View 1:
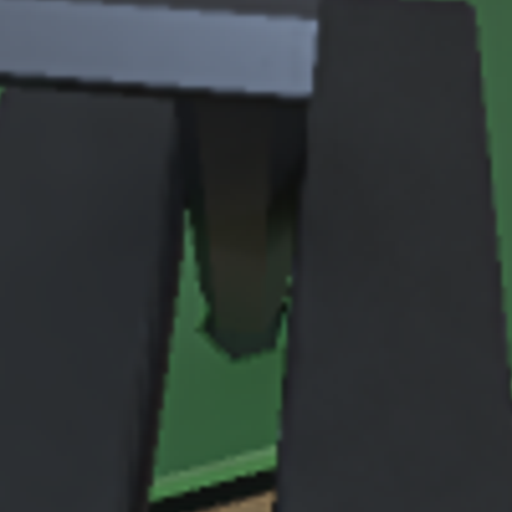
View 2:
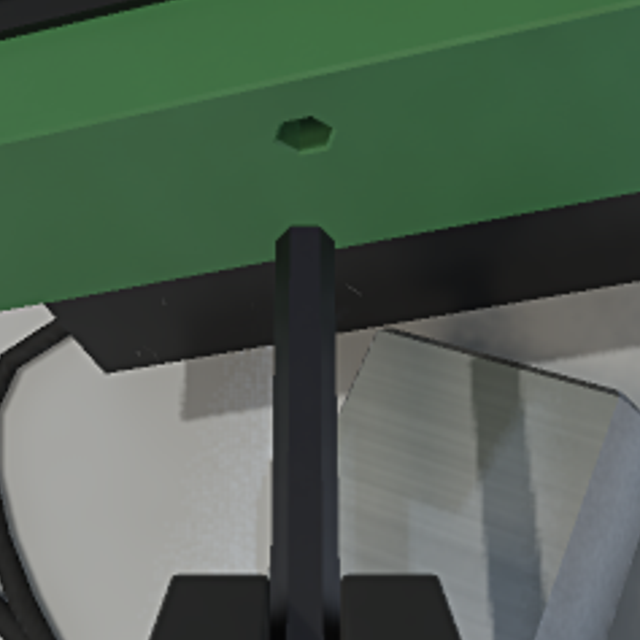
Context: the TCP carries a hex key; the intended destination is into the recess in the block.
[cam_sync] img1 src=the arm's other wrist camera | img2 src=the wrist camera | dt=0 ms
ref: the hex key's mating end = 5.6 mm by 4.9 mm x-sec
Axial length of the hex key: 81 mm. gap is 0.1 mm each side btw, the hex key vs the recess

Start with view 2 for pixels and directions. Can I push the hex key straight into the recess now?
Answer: Not yet. Roll the hex key 19 deg counterclockwise, as seen from its rear end. Then push it straight in.
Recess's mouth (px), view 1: (244, 315)
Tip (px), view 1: (244, 292)
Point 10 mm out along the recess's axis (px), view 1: (244, 297)
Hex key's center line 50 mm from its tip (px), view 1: (241, 160)
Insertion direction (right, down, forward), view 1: [-0.08, 0.36, 0.93]
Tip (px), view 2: (304, 237)
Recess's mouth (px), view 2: (304, 136)
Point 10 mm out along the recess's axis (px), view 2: (304, 218)
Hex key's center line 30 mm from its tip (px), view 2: (305, 544)
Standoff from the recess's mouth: 12.3 mm
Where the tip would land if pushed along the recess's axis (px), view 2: (304, 136)
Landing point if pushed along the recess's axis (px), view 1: (244, 315)
